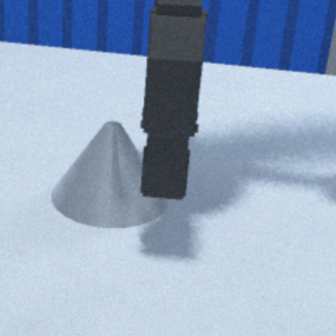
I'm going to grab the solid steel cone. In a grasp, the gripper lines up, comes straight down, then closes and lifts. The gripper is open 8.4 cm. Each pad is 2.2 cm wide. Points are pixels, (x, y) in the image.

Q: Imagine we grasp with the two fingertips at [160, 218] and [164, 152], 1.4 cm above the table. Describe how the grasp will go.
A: It slips out as the fingers close.
